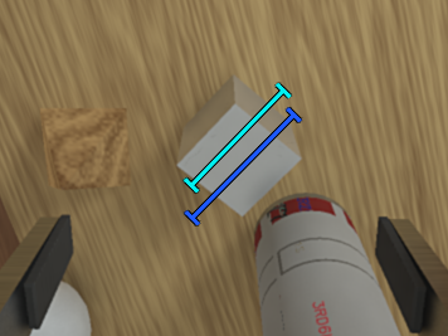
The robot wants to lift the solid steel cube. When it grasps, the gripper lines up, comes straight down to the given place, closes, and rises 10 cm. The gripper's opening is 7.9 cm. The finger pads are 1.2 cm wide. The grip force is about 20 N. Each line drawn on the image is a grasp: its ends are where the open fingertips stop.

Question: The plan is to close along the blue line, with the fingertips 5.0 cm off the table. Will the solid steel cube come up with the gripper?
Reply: No.
